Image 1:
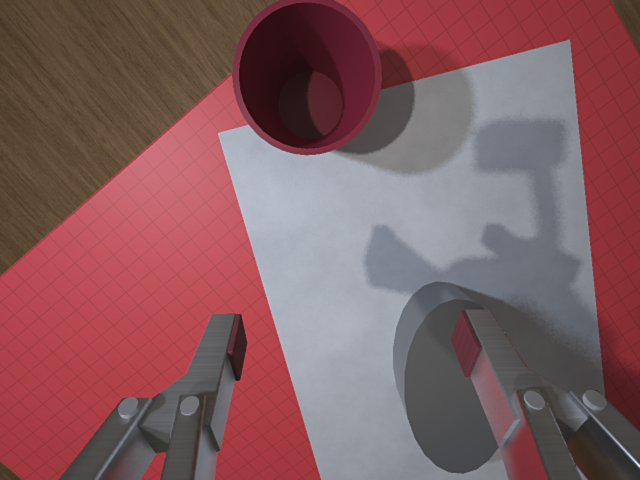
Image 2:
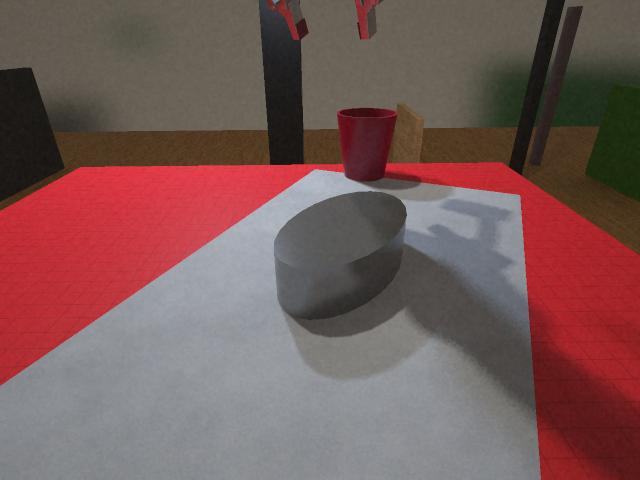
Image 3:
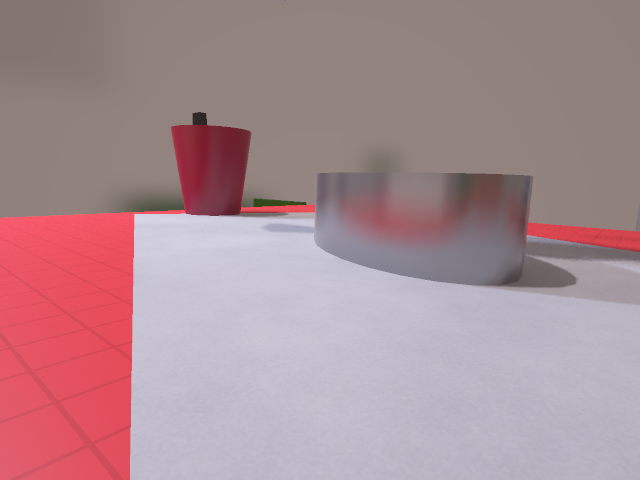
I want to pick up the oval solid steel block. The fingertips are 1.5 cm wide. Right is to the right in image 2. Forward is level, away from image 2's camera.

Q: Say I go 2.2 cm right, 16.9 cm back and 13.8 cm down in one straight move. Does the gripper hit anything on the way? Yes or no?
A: Yes
